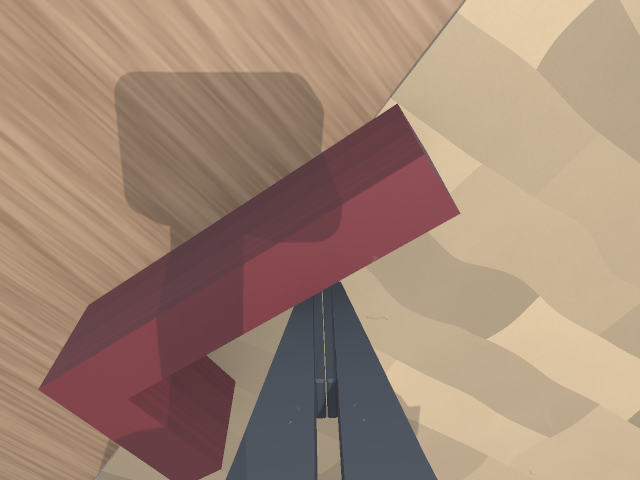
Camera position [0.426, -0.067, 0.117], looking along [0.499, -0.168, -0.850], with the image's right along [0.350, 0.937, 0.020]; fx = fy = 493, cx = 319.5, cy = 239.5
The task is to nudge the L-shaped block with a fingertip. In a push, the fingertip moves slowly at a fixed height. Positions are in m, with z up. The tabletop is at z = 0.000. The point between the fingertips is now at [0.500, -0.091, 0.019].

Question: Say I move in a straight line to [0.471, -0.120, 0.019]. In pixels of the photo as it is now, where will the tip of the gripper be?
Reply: [166, 241]

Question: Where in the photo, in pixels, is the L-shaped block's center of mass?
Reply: [216, 306]

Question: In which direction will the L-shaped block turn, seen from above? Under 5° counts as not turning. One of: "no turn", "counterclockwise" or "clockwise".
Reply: counterclockwise

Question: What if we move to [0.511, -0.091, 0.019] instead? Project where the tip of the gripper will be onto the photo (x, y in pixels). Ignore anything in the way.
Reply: [338, 329]
